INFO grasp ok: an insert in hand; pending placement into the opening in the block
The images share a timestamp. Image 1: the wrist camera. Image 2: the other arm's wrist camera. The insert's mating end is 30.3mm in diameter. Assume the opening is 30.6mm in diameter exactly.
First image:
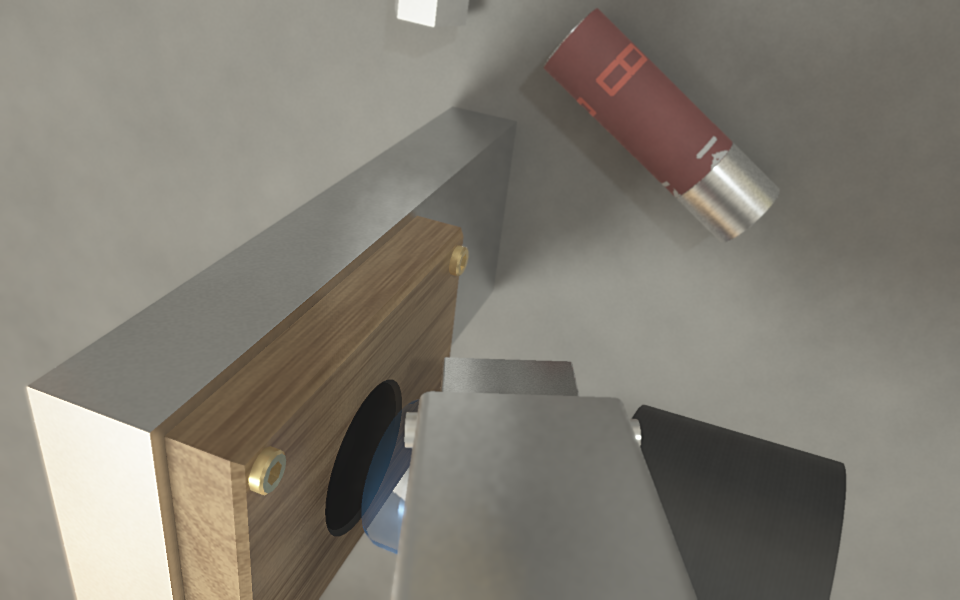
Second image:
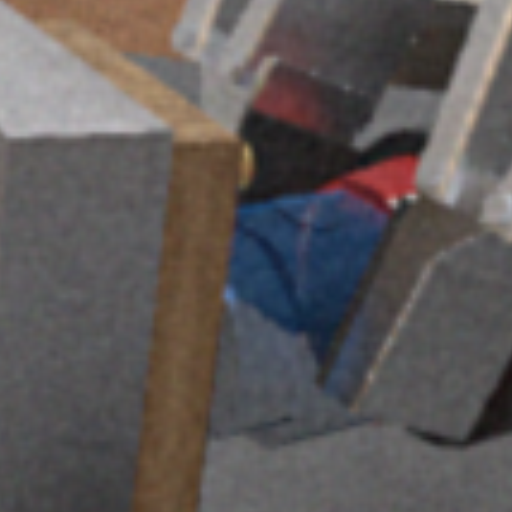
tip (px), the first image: (400, 468)
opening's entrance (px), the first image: (366, 456)
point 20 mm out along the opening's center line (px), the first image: (458, 490)
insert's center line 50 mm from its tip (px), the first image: (647, 558)
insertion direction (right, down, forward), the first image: [-0.93, -0.27, 0.25]
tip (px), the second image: (189, 341)
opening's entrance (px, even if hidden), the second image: (142, 346)
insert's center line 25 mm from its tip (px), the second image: (331, 309)
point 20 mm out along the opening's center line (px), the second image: (265, 333)
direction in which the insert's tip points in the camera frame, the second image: [-0.80, 0.14, -0.58]
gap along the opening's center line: 8 mm
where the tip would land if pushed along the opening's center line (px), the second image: (142, 346)
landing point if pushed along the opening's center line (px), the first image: (366, 456)

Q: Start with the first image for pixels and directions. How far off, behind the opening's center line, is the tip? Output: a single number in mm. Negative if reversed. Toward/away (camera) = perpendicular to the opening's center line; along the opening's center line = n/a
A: 0

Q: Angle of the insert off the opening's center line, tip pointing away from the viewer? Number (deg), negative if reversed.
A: 6.1

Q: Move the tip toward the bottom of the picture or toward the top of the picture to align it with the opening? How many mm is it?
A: 0 mm

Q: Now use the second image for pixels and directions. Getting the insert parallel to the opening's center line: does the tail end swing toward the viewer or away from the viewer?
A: toward
